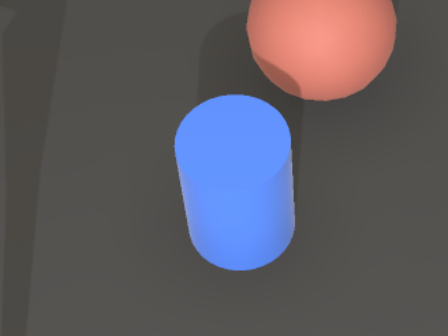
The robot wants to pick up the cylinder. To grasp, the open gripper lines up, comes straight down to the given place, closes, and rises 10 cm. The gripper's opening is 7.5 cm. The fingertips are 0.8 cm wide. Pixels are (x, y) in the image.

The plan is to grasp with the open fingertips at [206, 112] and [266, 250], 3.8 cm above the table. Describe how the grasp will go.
It's held firmly, and lifts cleanly.
